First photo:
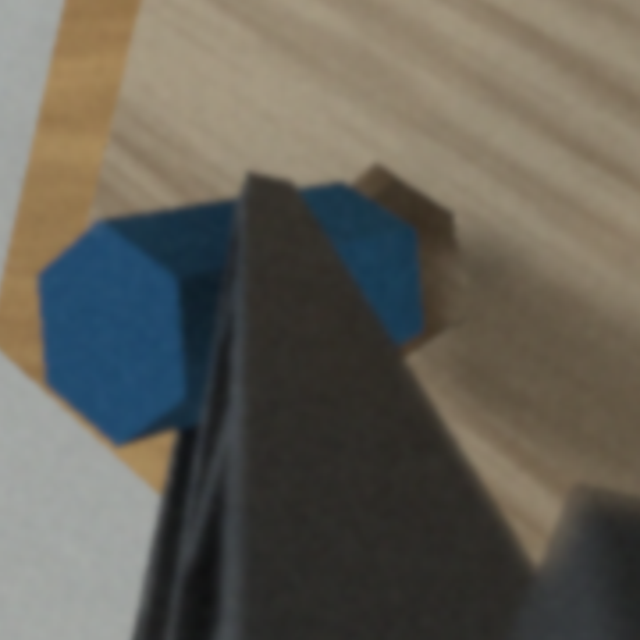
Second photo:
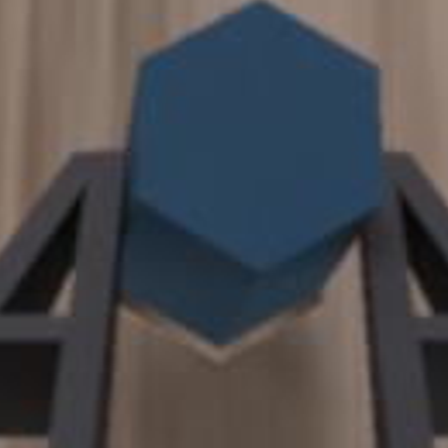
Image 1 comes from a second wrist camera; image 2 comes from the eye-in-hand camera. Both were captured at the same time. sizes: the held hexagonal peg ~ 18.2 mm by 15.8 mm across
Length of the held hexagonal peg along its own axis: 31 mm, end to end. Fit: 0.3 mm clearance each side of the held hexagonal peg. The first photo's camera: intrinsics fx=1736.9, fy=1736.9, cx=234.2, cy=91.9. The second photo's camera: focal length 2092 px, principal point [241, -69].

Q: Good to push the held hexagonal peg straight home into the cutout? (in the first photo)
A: No. Tilt the held hexagonal peg's tail end 3° down in the image and 4° farther from the camera, pivoting on its tip. Then guide it straight in.
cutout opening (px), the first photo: [389, 263]
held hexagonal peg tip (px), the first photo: [350, 278]
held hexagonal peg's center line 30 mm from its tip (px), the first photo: [121, 330]
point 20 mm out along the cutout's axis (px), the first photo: [244, 310]
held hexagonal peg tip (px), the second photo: [219, 232]
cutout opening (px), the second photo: [220, 246]
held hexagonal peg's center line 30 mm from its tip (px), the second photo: [258, 137]
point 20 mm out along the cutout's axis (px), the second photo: [217, 186]
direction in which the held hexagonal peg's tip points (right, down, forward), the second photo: [-0.09, 0.34, 0.94]
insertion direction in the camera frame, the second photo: [0.00, 0.36, 0.93]
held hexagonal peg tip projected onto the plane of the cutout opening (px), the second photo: [220, 248]
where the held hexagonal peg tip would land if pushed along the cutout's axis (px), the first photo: [391, 264]

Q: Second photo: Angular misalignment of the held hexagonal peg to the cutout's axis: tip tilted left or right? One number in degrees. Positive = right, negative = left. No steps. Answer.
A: -5

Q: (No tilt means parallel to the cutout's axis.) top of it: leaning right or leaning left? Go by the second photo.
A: right
